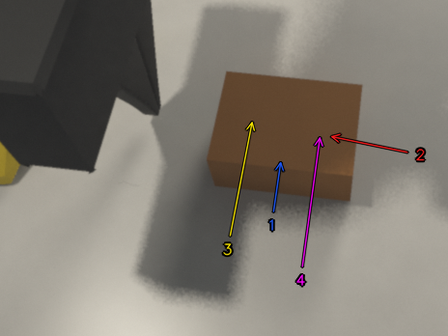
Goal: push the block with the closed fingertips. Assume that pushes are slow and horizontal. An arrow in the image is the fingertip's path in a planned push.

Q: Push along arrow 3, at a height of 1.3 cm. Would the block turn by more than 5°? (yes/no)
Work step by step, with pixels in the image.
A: The push goes from (230, 235) to (252, 122).
In the image, it goes mostly up.
The center of mass is at (287, 135).
The push's line passes left of the center of mass.
Pushing up, left of the center of mass, turns it clockwise.
Answer: yes
